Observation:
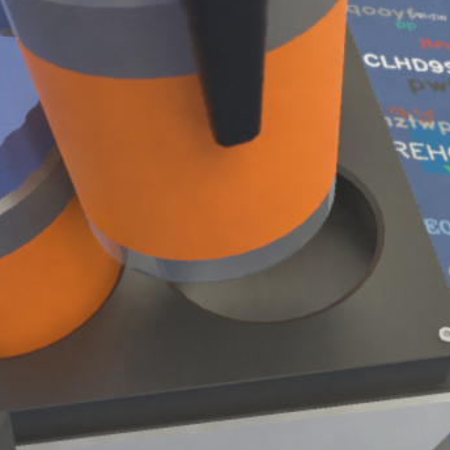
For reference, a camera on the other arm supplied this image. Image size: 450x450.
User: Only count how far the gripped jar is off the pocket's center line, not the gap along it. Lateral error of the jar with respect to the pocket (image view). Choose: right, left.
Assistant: Left
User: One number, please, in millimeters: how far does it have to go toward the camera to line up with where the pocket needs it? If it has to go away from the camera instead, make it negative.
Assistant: -11.7 mm
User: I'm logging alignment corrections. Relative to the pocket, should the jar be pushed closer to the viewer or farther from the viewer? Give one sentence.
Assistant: It should be pushed farther from the viewer.
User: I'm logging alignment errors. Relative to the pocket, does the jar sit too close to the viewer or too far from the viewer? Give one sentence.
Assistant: It sits too close to the viewer.
